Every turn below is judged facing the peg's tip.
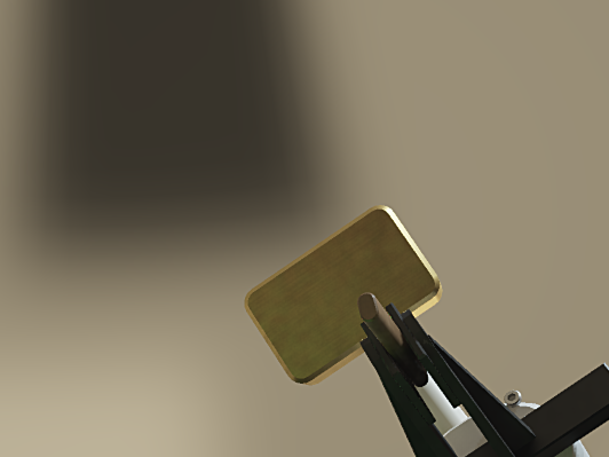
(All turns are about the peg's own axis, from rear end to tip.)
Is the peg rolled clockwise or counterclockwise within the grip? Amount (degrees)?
17° clockwise
